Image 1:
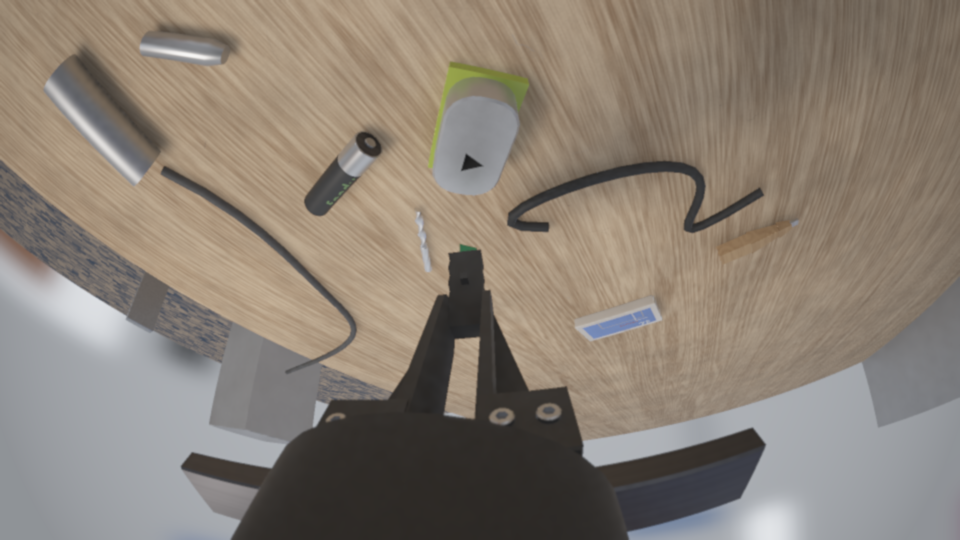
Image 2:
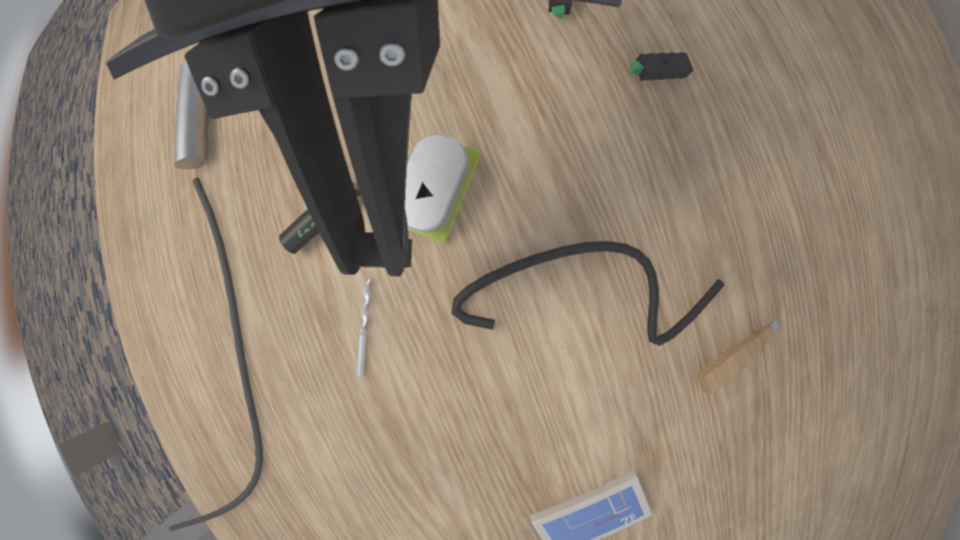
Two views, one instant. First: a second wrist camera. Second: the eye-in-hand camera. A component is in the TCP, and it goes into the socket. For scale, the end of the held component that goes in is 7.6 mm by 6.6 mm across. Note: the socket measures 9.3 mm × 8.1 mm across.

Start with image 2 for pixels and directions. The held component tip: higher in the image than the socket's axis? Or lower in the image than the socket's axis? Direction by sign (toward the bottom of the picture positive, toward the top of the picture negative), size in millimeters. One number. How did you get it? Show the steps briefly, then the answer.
Tip at (399, 253), socket at (423, 192)
Gap along the axis ≈ 18.9 mm
Pushed straight in, it lands at (410, 253)
Its miss has a component of 60.7 px toward the bottom of the picture
Scale that way ≈ 2.18 px/mm
Offset = 60.7 / 2.18 = 27.8 mm
Answer: 27.8

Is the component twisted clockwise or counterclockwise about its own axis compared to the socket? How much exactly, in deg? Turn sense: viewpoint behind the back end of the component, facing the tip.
counterclockwise, 20°
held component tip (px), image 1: (466, 248)
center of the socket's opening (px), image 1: (470, 163)
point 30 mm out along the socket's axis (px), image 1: (469, 223)
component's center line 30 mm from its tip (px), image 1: (468, 314)
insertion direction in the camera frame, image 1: [-0.01, -0.83, 0.55]
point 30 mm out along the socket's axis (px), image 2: (406, 180)
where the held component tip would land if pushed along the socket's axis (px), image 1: (466, 213)

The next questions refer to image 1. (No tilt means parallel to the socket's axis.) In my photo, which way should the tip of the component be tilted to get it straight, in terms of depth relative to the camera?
Toward the camera

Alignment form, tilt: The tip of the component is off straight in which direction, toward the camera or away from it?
The tip is off straight by 3° away from the camera.
